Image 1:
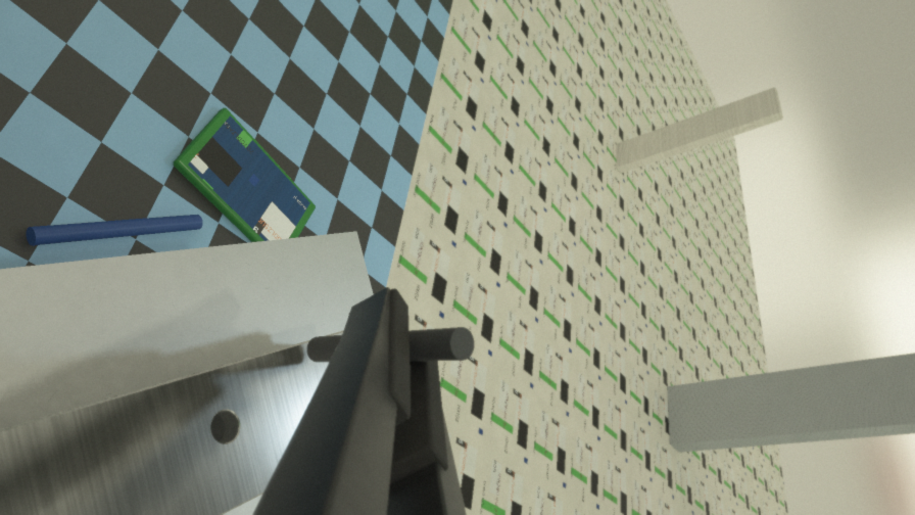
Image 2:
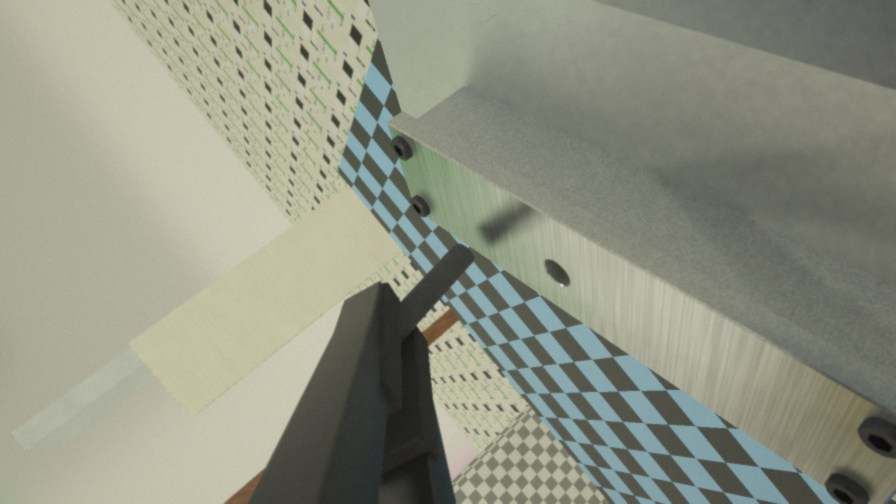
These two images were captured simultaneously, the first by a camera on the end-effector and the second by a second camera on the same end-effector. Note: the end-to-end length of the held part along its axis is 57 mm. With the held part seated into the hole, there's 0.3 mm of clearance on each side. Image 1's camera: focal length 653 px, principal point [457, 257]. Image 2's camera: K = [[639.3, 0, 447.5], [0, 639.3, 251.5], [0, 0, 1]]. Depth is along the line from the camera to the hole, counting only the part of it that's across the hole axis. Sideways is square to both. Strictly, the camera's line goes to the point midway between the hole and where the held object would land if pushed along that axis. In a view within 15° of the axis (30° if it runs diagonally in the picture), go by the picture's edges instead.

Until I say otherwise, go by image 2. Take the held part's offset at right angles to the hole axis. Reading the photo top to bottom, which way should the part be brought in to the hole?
Toward the bottom
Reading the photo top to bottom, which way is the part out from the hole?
Toward the top
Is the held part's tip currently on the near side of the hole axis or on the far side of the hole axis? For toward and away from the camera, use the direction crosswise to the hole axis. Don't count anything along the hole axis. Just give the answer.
far side
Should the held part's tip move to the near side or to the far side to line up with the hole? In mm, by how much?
near side, 26 mm
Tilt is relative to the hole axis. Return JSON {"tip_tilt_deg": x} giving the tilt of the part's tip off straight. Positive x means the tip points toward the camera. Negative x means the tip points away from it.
{"tip_tilt_deg": -12}
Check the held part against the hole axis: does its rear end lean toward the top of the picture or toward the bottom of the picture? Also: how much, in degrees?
down, 7 deg
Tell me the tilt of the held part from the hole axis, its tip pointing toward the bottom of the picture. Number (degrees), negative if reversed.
-7
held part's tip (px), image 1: [317, 349]
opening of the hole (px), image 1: [225, 426]
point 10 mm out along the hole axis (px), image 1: [252, 422]
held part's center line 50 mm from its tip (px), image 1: [440, 344]
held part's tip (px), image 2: [463, 253]
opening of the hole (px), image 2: [556, 273]
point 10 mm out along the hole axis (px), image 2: [526, 300]
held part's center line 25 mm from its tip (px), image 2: [406, 316]
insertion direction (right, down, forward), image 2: [0.73, -0.60, 0.34]
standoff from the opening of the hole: 4 mm
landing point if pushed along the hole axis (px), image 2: [474, 244]
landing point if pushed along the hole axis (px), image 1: [307, 351]
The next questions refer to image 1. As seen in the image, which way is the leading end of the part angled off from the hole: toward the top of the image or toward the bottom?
top
